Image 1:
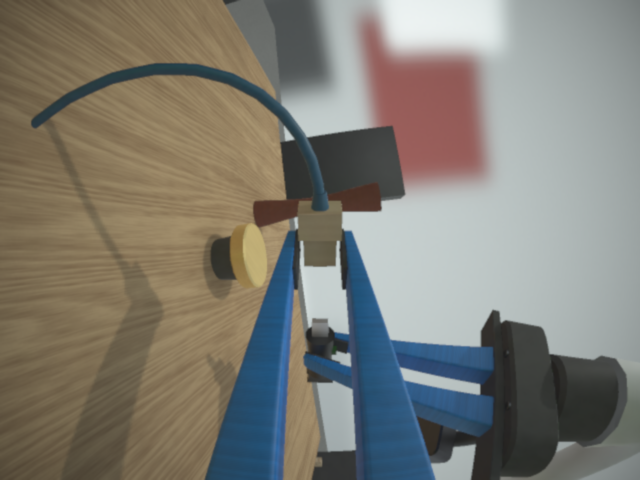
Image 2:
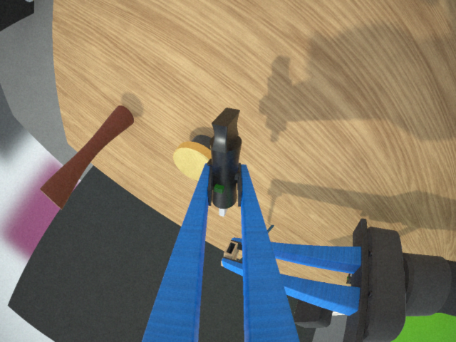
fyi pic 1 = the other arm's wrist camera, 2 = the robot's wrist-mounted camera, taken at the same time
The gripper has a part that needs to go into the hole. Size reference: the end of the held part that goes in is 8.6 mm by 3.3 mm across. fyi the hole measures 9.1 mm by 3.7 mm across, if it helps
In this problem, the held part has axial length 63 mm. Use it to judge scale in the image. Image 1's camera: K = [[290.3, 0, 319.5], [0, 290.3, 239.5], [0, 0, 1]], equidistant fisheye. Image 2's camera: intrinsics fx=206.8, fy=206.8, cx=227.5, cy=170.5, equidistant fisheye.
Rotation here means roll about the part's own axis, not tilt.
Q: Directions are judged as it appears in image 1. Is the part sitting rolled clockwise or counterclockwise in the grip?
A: Counterclockwise
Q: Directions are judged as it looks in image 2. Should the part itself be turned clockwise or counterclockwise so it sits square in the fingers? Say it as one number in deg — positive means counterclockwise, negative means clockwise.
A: +19
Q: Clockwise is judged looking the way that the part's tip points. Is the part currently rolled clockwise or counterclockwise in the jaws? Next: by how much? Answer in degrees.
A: 19 degrees clockwise
